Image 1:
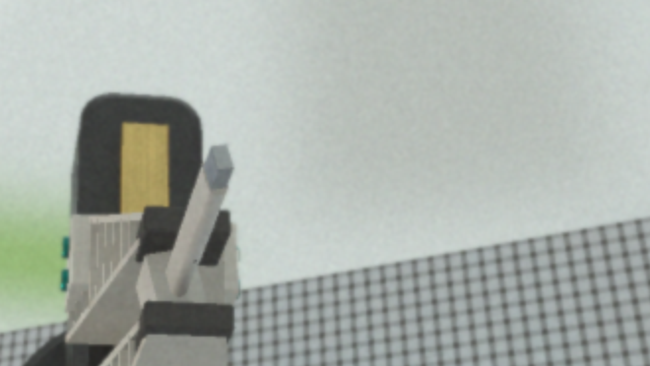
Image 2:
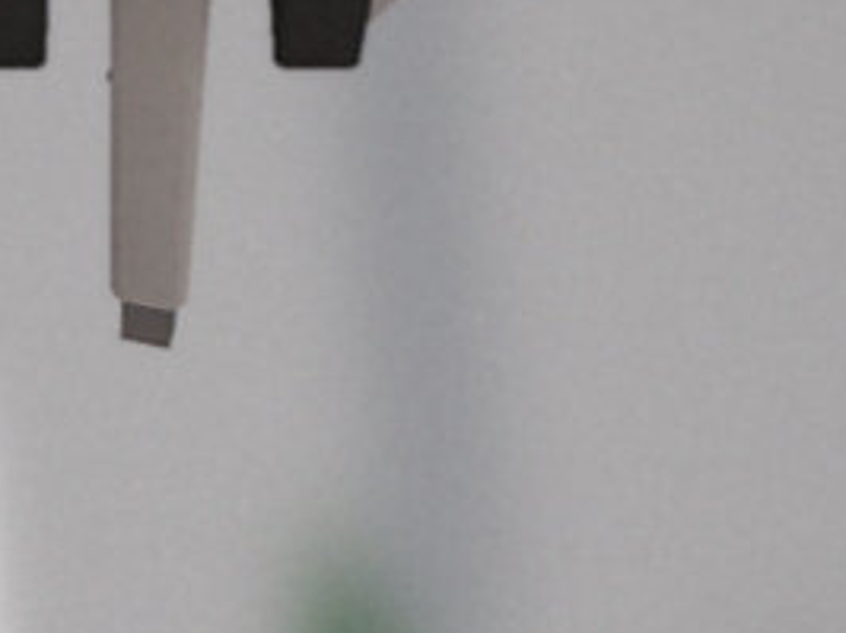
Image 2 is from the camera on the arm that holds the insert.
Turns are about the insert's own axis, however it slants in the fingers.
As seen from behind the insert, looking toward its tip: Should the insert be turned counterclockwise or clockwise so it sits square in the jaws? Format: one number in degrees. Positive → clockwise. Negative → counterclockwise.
-13
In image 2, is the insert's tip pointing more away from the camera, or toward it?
away
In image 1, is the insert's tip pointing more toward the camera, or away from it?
toward
